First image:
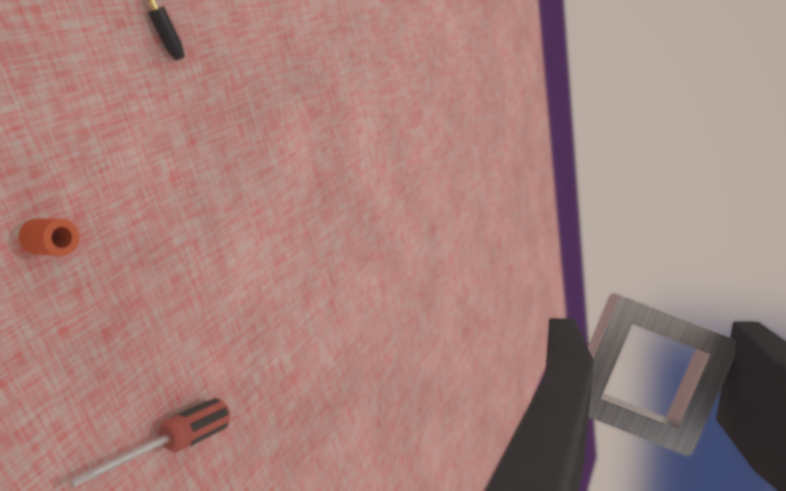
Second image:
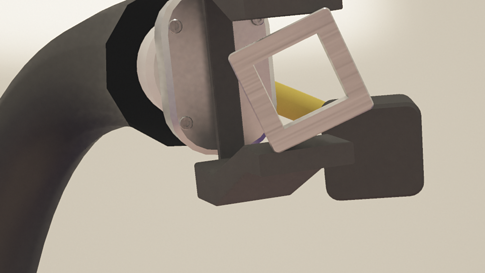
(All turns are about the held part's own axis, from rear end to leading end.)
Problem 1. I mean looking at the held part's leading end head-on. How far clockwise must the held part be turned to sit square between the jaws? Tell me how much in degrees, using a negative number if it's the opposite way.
21
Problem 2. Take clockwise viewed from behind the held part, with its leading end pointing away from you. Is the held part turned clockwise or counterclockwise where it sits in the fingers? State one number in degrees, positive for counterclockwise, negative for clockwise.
-21
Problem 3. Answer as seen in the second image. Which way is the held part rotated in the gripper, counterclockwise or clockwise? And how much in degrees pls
21° counterclockwise
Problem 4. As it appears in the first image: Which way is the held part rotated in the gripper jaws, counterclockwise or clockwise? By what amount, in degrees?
21° clockwise
